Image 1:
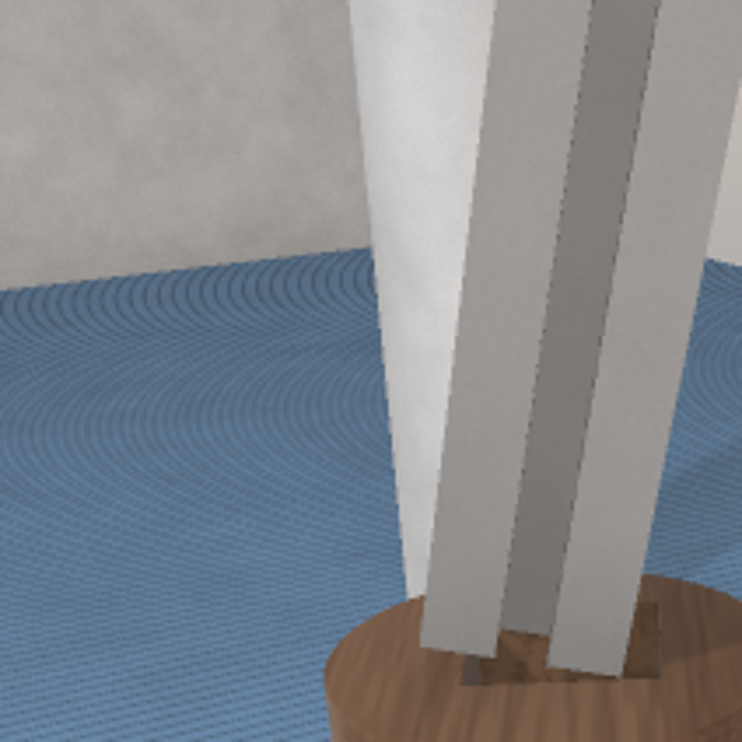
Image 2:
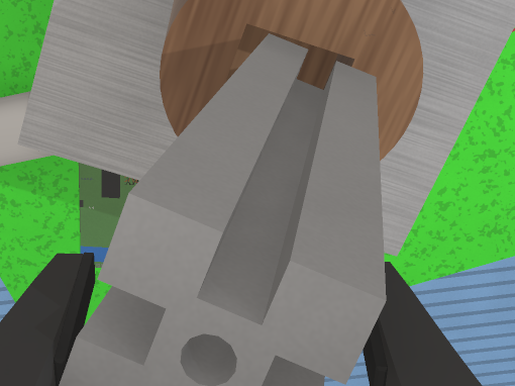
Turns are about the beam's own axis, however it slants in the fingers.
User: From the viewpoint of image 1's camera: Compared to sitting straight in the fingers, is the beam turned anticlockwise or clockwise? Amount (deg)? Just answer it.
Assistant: 19 degrees clockwise

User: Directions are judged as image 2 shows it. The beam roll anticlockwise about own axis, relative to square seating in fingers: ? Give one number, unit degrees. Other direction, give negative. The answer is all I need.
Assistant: -19
